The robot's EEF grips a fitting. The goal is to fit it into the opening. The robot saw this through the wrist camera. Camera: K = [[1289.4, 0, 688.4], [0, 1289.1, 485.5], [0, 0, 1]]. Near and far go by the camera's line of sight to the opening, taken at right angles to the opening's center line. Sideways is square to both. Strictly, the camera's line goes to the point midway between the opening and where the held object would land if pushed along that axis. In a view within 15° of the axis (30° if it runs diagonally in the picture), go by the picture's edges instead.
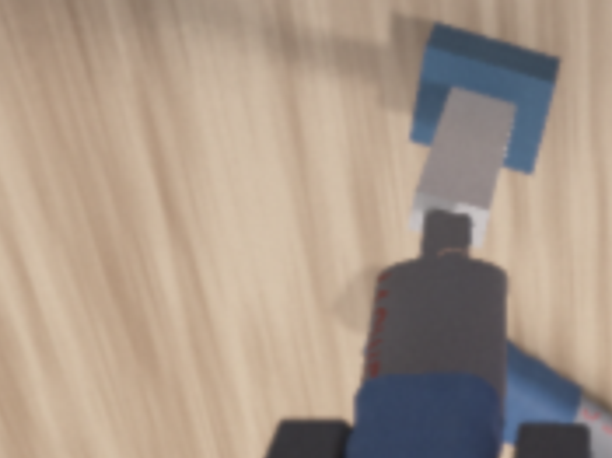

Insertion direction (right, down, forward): [0.00, -0.64, 0.77]
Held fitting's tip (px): [447, 220]
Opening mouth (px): [448, 220]
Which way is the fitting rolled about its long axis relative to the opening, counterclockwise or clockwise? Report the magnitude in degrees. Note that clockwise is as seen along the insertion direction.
16° counterclockwise
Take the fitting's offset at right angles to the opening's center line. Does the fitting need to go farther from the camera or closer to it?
Farther from the camera, by 1.6 mm.
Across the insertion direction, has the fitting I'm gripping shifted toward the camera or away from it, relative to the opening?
It has shifted toward the camera.
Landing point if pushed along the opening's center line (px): [451, 207]
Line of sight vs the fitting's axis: 30°
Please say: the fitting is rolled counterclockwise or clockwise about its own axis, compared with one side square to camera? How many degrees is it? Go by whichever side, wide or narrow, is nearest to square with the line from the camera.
10° counterclockwise
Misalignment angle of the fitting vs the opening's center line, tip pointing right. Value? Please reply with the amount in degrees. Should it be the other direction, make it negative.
-6
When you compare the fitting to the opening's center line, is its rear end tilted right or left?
Right
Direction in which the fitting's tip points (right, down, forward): [-0.10, -0.66, 0.75]
